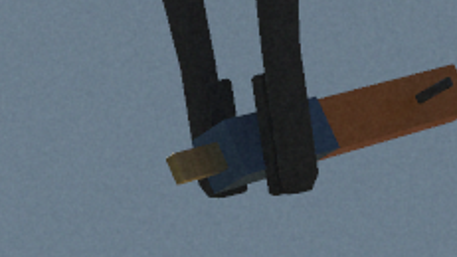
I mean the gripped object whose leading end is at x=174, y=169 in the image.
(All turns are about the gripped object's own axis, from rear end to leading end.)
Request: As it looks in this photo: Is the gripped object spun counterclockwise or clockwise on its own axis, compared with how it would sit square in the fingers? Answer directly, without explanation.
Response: counterclockwise

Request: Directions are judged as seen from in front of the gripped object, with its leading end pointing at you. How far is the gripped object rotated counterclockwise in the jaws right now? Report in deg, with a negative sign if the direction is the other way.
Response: 19

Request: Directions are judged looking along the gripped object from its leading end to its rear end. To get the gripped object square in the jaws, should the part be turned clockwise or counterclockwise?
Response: clockwise

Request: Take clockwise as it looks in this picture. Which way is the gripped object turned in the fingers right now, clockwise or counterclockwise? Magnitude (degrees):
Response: 19 deg counterclockwise
